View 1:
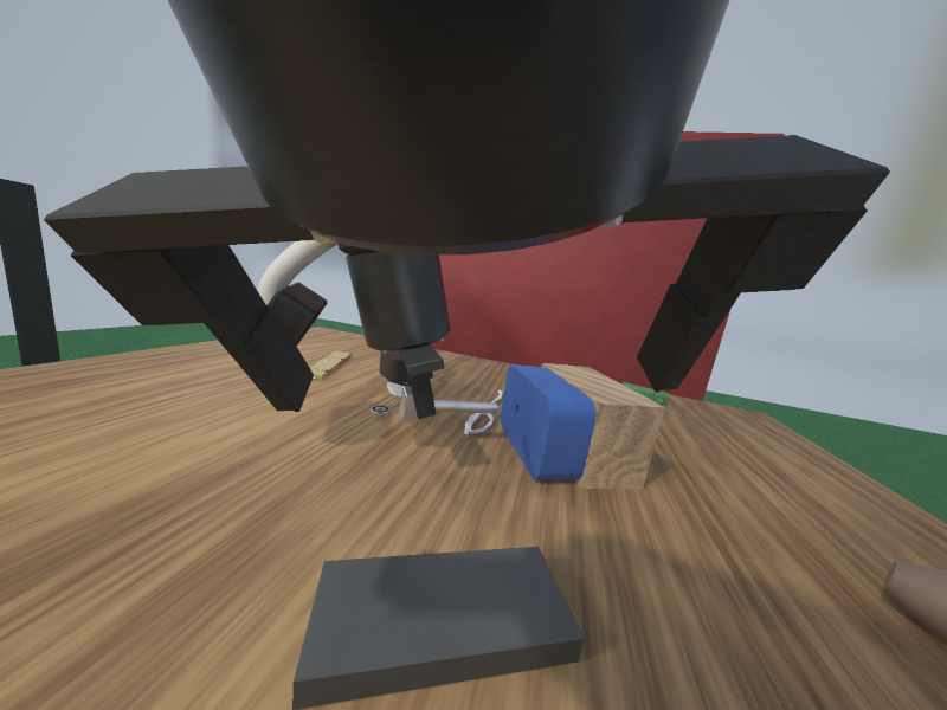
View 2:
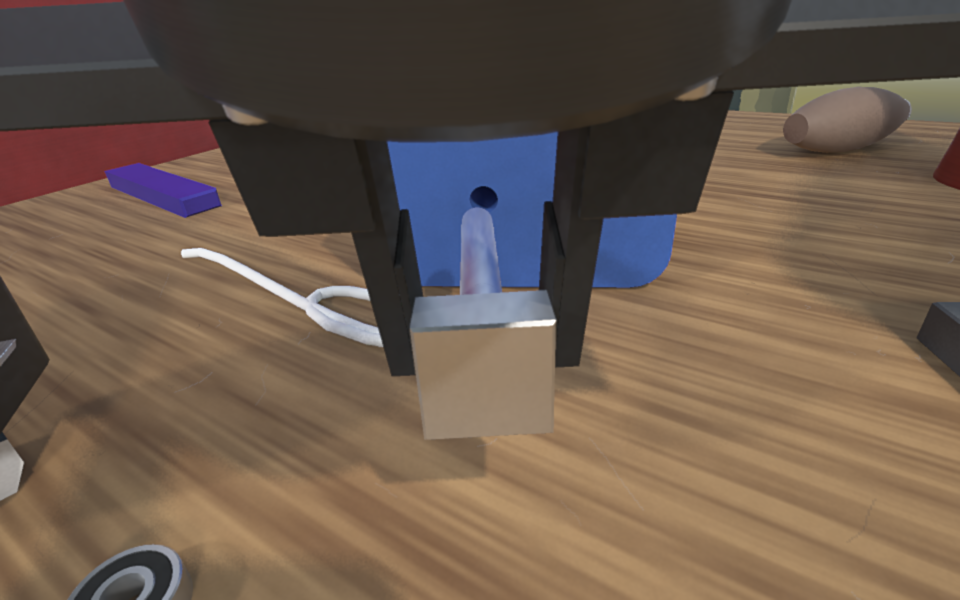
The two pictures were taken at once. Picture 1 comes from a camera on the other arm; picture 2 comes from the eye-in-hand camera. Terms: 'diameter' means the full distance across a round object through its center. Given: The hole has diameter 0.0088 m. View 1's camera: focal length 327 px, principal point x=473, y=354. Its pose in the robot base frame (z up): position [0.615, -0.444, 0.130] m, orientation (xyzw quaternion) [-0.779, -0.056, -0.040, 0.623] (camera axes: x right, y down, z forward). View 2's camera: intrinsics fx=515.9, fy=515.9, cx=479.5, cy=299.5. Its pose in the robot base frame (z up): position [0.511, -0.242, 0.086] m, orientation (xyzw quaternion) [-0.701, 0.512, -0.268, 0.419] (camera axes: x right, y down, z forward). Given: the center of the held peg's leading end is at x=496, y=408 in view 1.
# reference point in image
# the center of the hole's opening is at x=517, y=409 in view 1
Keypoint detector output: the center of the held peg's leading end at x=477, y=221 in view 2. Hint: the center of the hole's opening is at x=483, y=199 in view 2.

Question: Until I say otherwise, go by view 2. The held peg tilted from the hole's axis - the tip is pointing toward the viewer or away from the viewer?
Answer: away

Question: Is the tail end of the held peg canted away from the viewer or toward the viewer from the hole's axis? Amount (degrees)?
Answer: 6° toward

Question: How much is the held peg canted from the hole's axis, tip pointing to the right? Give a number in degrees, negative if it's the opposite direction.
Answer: -6

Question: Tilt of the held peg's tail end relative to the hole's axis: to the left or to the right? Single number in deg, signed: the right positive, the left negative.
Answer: +6
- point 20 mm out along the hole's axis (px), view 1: x=493, y=408
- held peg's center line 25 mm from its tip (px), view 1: x=467, y=407
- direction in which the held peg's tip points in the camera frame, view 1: [0.93, 0.10, 0.35]
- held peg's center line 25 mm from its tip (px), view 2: x=478, y=255
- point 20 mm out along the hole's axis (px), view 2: x=476, y=224
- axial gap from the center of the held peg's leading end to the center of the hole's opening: 17.7 mm
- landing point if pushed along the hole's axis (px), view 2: x=483, y=199
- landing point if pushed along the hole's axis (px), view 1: x=517, y=409
